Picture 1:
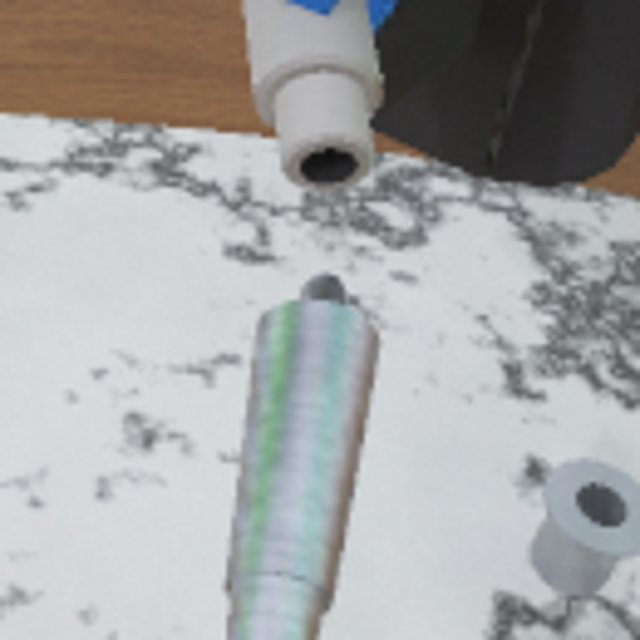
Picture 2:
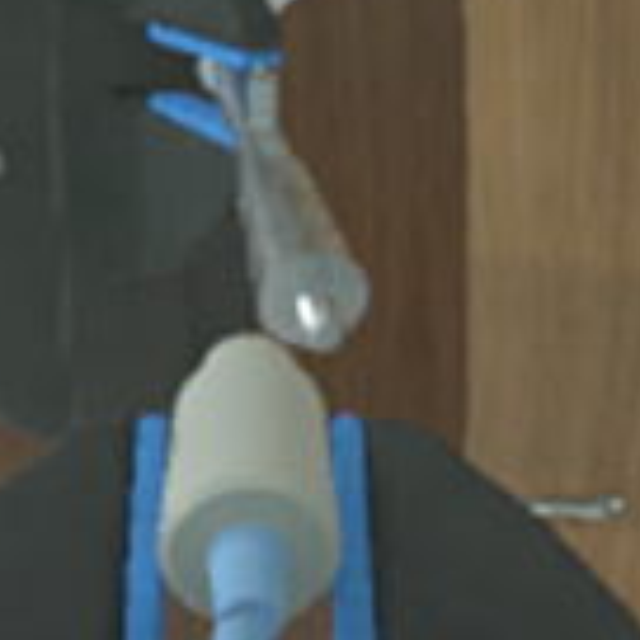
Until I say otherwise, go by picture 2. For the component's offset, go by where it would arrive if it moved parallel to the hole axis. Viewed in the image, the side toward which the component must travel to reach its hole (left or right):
Left
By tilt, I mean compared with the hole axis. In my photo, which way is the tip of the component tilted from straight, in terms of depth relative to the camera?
Away from the camera
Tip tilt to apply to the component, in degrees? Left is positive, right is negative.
+7°
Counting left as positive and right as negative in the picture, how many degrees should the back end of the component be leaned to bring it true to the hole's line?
-7°
